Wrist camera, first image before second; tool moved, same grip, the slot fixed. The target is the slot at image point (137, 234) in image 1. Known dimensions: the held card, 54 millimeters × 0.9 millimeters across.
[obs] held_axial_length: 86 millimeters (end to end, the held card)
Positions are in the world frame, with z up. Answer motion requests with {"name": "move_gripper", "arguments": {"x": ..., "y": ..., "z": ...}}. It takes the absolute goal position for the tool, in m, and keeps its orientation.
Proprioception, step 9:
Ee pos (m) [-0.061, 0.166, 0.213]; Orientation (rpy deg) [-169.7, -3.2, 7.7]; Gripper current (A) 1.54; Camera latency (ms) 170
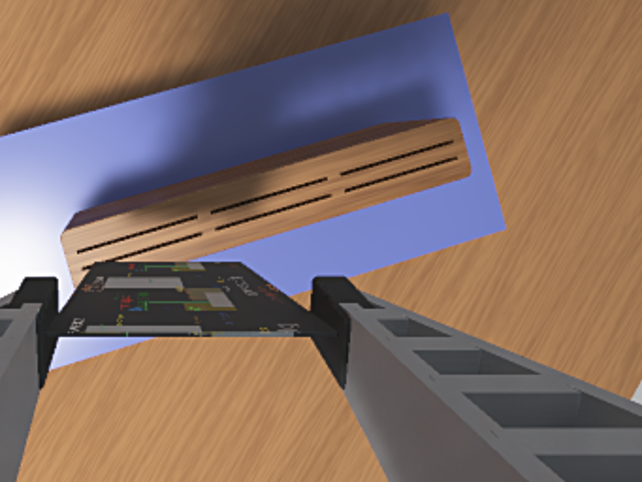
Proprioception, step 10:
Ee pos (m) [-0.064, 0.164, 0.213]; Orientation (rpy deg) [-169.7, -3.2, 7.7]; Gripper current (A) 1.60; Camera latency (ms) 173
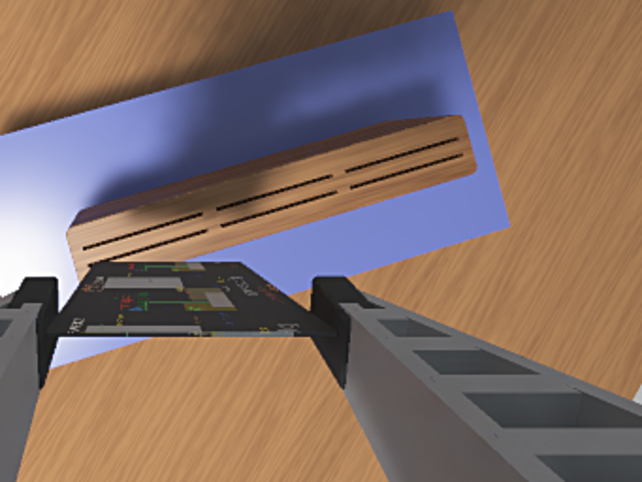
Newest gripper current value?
1.60 A
